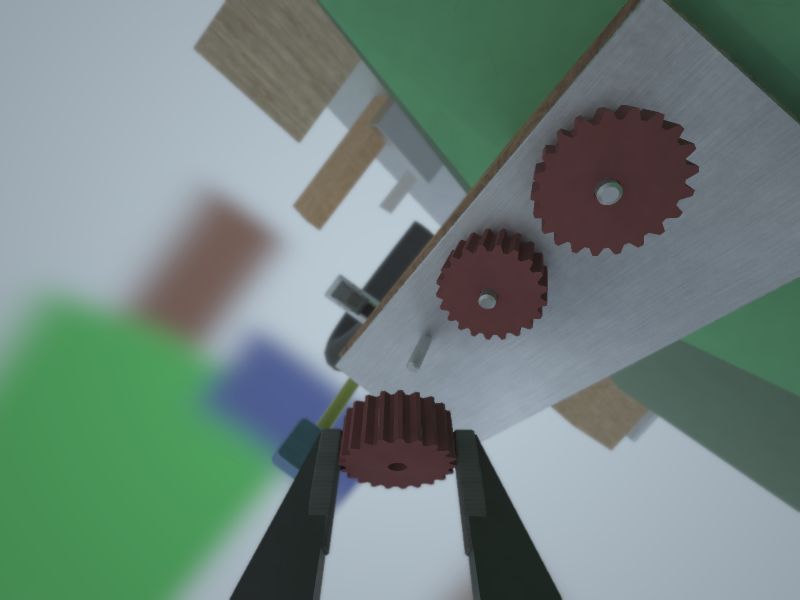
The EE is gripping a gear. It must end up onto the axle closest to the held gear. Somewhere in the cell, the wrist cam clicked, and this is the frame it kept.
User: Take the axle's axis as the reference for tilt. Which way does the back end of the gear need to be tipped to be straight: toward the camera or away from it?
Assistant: The back end needs to be tipped toward the camera.
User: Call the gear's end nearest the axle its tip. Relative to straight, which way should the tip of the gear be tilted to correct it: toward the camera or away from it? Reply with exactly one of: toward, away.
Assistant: away
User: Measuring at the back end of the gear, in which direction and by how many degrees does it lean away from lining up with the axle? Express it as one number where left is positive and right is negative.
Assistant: -22°
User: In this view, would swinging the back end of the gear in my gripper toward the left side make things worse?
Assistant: No
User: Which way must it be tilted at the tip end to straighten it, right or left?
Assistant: right
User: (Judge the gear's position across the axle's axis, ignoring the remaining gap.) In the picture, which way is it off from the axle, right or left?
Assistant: right
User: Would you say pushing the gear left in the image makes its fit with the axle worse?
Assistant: No
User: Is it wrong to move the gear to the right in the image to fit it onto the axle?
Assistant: Yes
